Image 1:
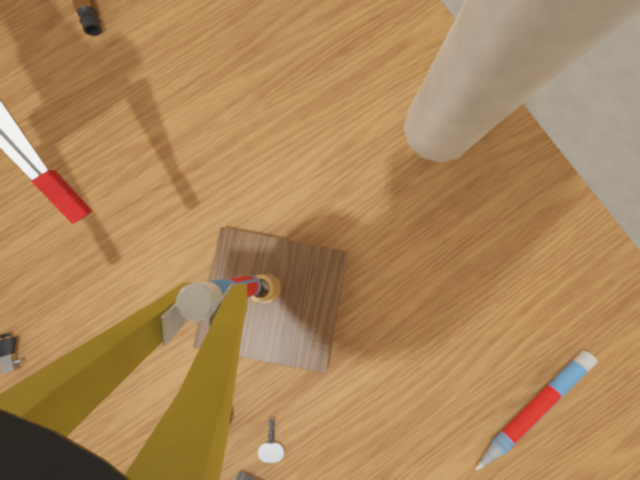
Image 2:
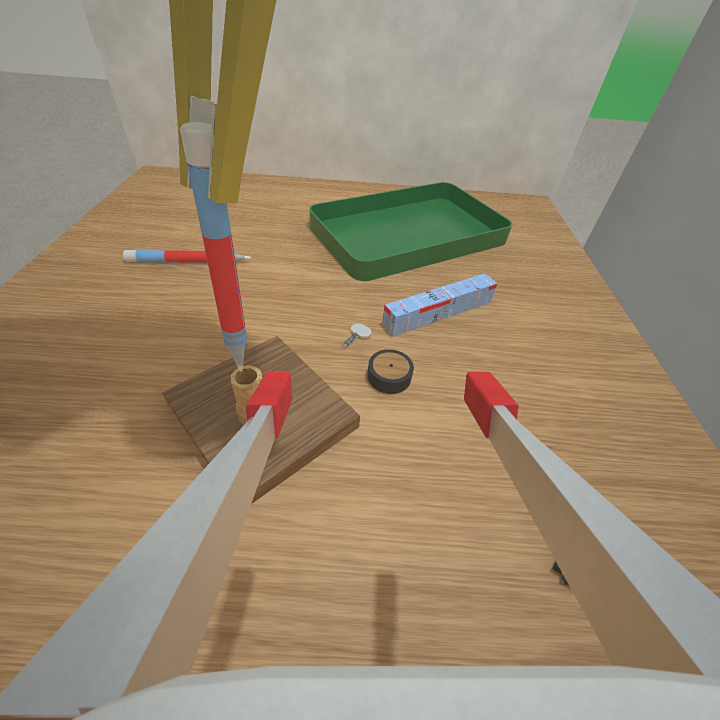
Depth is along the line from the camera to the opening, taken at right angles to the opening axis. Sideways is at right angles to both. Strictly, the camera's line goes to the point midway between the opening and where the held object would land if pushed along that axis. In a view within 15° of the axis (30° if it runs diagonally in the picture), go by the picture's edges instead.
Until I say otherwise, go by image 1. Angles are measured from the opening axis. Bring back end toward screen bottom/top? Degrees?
Toward screen top, 3°
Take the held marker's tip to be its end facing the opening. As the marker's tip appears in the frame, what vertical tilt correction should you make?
Tip tilted down
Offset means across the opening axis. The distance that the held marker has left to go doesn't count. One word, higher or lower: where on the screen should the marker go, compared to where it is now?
lower
